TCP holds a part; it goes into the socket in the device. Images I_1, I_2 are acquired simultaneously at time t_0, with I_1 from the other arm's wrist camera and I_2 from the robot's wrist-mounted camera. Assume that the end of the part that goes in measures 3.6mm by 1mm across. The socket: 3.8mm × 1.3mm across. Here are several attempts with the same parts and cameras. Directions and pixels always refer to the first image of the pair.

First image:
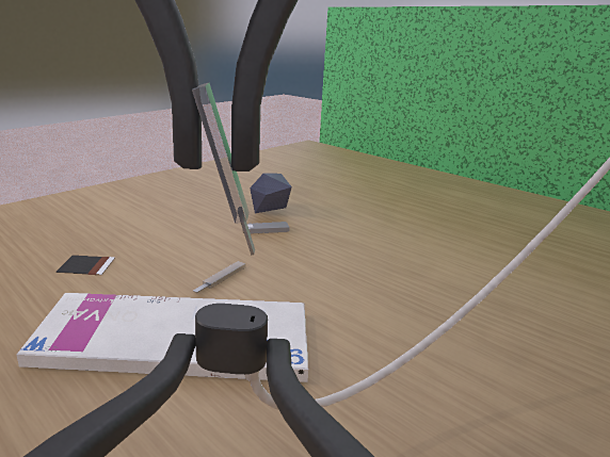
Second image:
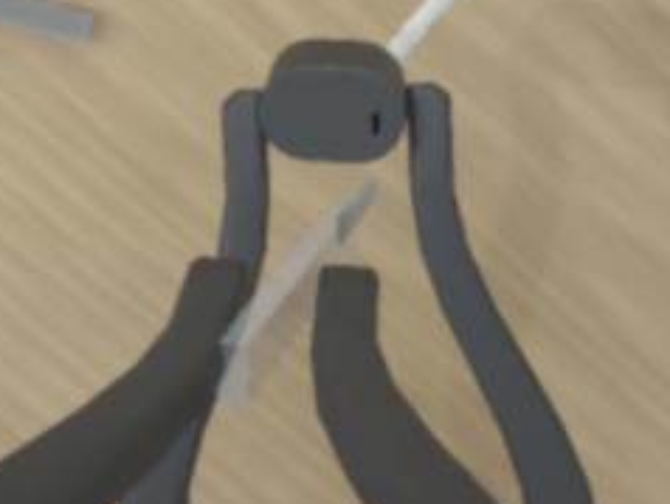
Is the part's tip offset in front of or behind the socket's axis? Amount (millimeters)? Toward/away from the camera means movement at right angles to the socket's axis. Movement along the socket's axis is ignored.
In front, 1.3 mm
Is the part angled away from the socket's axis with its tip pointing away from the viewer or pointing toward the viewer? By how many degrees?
Away, 1.7 deg
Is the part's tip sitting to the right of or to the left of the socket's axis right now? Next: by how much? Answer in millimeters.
Left, 0.2 mm
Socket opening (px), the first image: [252, 318]
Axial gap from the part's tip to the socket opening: 24.0 mm

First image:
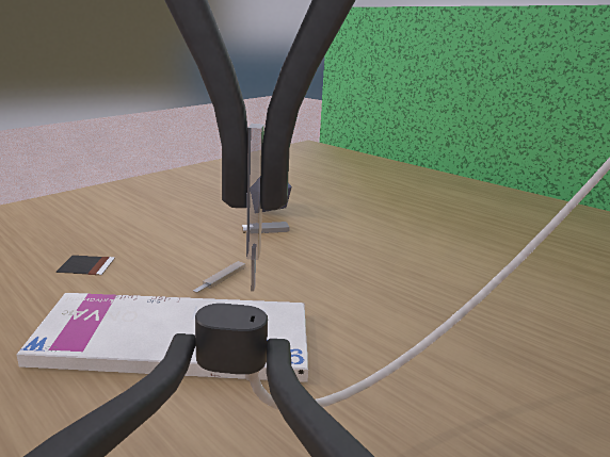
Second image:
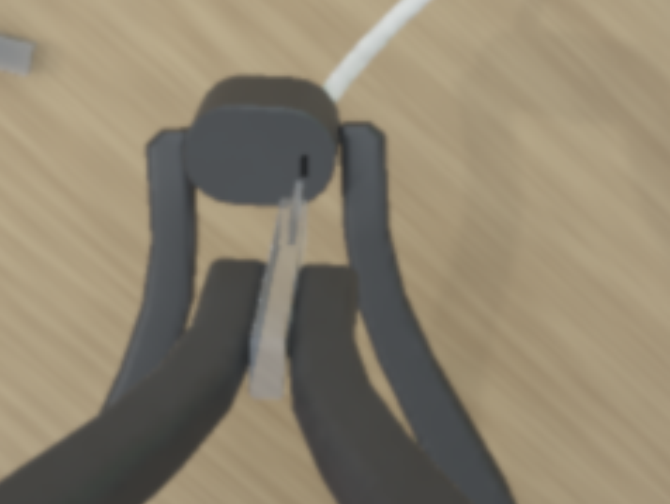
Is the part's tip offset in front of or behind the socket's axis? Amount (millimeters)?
0.0 mm
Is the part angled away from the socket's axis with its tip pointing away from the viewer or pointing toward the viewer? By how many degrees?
0.0 deg
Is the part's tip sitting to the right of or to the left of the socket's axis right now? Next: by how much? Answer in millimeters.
0.0 mm
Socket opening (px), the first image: [252, 318]
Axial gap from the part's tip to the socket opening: 10.9 mm
